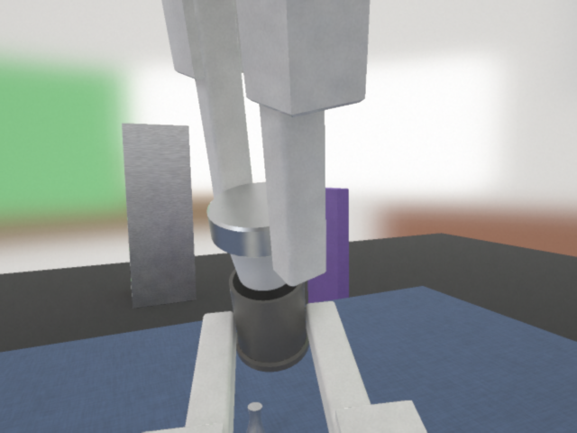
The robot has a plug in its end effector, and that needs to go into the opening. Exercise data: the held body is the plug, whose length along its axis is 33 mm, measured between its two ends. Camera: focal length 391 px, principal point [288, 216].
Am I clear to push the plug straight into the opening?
Yes. It's lined up and straight, so guide it straight in.
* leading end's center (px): [265, 272]
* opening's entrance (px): [266, 277]
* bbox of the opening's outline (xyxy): [232, 257, 300, 300]
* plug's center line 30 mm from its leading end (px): [259, 209]
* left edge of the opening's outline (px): [232, 281]
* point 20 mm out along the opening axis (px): [262, 237]
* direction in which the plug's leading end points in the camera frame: [0.05, 0.87, 0.49]
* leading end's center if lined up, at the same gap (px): [266, 272]
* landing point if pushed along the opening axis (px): [266, 277]
